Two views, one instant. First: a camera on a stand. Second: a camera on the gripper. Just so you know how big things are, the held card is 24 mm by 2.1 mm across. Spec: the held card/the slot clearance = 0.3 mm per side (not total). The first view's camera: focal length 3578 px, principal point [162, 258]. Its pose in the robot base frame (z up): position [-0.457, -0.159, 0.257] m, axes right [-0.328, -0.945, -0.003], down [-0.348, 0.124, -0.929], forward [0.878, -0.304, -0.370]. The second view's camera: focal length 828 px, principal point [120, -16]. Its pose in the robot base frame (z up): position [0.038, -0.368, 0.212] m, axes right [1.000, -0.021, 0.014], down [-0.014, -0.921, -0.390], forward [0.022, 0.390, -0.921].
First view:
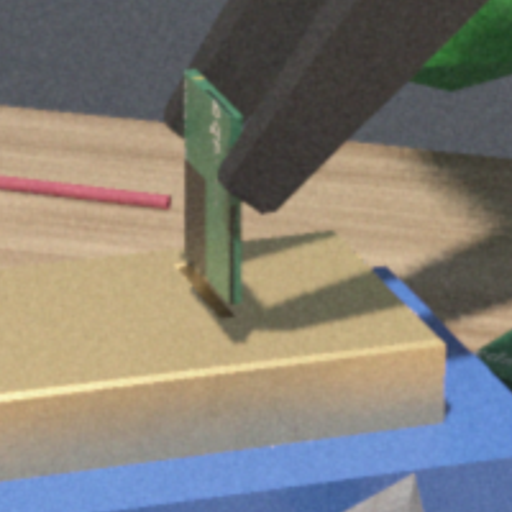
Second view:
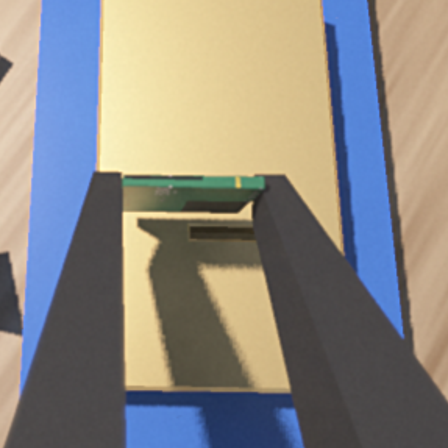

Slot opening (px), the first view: [206, 289]
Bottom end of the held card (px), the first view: [212, 278]
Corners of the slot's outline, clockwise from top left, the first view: [177, 264], [192, 262], [236, 315], [221, 317]
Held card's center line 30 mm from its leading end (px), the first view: [212, 104]
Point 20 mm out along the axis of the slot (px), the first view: [206, 178]
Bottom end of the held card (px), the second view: [179, 207]
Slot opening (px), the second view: [247, 233]
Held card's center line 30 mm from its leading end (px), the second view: [192, 183]
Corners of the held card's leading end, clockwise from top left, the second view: [120, 201], [237, 203], [237, 214], [120, 211]
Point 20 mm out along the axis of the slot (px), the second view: [264, 221]
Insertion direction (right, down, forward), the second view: [-0.01, 0.39, 0.92]
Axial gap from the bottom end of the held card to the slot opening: 0.8 cm
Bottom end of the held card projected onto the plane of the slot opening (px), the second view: [175, 213]
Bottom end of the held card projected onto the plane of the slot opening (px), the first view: [212, 325]
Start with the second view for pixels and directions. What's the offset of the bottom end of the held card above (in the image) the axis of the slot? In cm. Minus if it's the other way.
0.4
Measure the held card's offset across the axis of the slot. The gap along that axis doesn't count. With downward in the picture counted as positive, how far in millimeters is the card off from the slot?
-4 mm
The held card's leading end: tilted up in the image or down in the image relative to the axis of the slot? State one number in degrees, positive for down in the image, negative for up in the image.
0
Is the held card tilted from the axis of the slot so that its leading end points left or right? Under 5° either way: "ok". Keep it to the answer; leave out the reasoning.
ok
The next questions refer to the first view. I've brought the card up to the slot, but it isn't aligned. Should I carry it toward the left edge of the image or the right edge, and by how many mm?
The left edge, 1 mm
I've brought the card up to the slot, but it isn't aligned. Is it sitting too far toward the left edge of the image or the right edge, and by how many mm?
The right edge, 1 mm
